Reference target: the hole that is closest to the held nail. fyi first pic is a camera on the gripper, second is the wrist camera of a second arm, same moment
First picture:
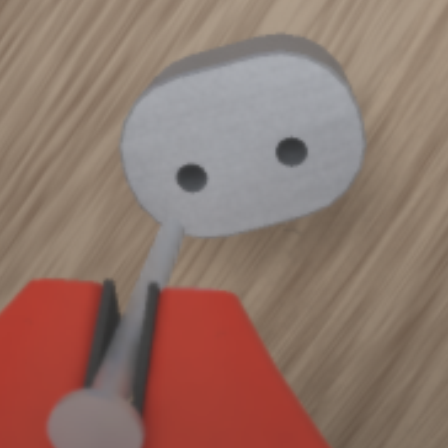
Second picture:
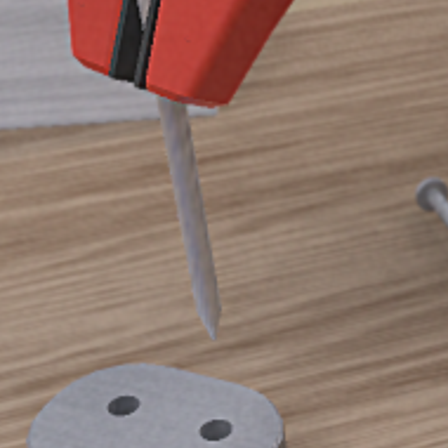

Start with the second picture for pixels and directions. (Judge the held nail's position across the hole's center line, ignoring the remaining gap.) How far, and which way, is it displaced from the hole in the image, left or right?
1.6 mm right
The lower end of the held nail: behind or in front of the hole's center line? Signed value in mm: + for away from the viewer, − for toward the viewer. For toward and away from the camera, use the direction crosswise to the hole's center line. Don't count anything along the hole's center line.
0.5
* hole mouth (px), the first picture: (191, 178)
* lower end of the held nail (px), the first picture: (176, 220)
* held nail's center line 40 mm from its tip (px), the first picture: (109, 397)
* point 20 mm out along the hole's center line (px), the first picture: (171, 232)
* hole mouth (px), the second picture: (216, 430)
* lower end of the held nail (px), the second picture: (214, 339)
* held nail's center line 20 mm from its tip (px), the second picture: (182, 162)
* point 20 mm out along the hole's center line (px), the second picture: (186, 273)
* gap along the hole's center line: 11.4 mm
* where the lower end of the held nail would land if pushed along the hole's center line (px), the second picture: (229, 424)
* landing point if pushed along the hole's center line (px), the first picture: (187, 190)
